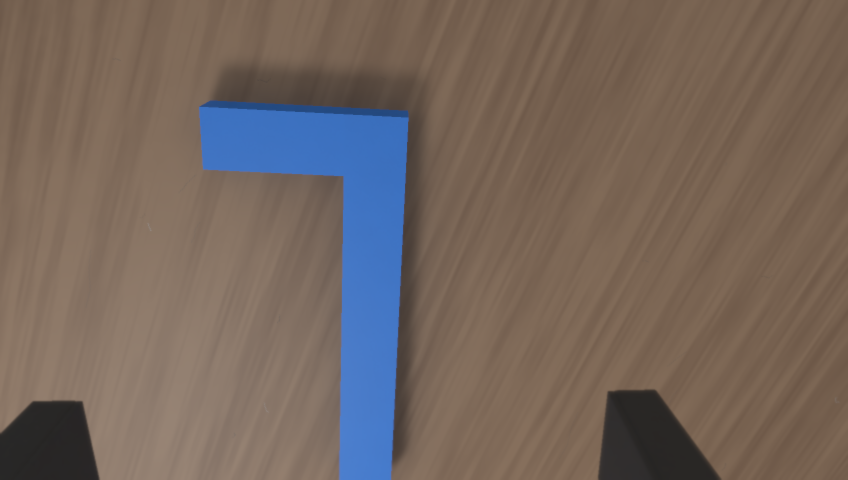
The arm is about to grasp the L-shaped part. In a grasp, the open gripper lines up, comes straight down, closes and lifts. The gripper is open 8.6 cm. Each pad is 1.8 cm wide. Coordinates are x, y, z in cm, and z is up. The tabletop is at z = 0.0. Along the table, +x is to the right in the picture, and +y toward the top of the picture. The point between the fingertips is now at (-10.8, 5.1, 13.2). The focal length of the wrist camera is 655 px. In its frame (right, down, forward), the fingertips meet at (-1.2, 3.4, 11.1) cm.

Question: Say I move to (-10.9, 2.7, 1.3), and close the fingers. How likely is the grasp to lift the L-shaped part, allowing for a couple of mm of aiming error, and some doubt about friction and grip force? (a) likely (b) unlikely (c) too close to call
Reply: c

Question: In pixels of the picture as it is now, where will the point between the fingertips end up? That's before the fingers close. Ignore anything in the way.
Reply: (375, 281)

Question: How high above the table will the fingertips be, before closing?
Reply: 1.3 cm

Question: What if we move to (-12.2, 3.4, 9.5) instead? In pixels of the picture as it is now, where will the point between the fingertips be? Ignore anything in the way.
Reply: (302, 401)

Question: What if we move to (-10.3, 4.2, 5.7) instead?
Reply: (386, 298)
